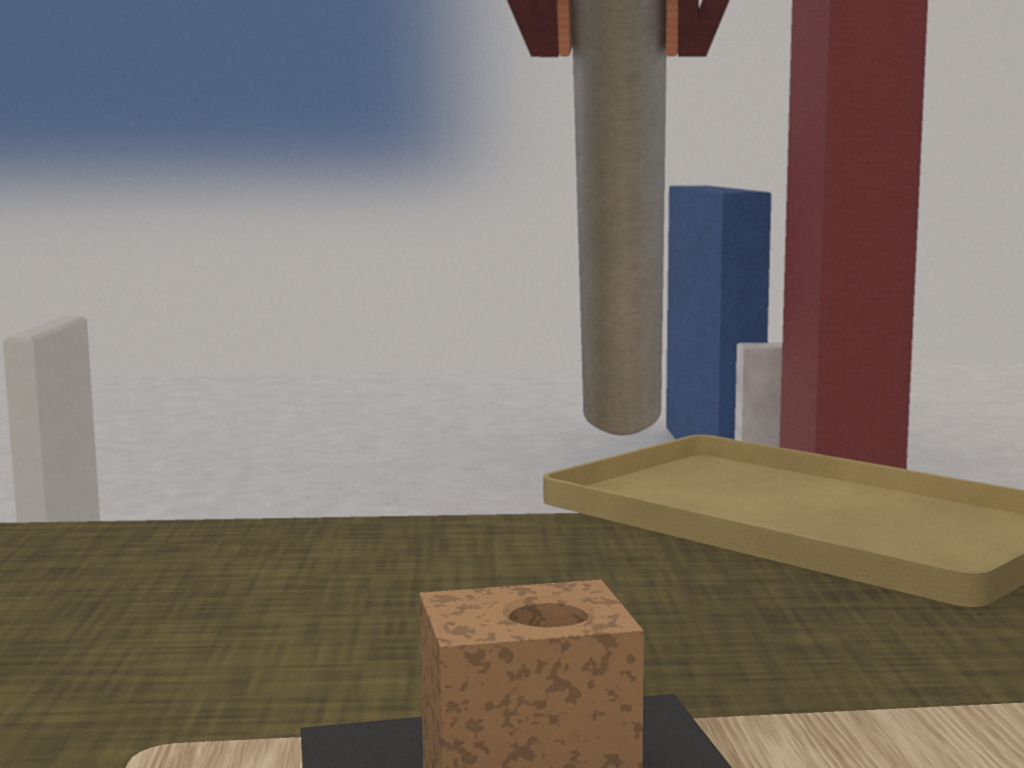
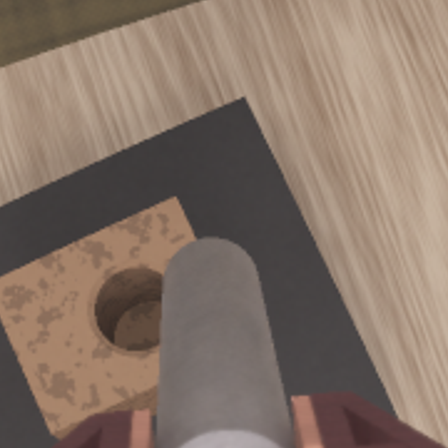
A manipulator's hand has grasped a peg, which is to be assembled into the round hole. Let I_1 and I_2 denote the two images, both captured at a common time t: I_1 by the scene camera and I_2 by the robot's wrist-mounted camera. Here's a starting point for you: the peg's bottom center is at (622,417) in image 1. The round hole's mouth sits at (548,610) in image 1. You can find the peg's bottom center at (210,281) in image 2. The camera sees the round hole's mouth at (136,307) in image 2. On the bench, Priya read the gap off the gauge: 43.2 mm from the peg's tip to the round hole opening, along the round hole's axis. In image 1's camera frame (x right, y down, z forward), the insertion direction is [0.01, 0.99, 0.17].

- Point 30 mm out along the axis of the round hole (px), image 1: (548,473)
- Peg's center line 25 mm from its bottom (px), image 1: (621,313)
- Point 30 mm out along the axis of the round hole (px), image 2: (121,277)
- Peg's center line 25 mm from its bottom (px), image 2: (214,323)
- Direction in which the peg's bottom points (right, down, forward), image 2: [-0.07, -0.39, 0.92]
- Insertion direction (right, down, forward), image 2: [-0.01, 0.05, 1.00]
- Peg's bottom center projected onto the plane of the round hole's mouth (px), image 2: (218,324)
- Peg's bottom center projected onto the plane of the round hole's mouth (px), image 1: (620,622)
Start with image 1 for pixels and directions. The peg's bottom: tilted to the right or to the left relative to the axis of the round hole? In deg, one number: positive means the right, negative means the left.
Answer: 1
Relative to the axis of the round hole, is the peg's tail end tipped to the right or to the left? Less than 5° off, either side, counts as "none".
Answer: none
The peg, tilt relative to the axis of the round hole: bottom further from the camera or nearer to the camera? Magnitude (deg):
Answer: 26° further
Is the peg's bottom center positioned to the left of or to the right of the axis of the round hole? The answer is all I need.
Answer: Right
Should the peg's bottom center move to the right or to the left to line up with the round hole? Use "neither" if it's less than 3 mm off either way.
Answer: Left
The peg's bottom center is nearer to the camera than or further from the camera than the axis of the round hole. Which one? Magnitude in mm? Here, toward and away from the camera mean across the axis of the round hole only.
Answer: 6.3 mm nearer
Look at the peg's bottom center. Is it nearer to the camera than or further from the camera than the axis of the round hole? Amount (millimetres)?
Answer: 6.3 mm nearer
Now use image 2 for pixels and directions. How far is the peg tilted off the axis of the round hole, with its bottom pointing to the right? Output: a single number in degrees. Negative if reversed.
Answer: -3
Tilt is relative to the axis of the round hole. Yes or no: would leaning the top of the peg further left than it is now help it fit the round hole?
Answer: yes
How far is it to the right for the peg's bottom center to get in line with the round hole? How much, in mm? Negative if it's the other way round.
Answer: -16.0
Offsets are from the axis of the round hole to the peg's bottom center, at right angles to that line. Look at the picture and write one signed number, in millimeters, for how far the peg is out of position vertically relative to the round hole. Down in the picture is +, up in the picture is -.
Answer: +3.5 mm
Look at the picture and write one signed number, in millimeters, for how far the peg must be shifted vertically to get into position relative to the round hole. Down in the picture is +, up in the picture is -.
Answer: -3.5 mm
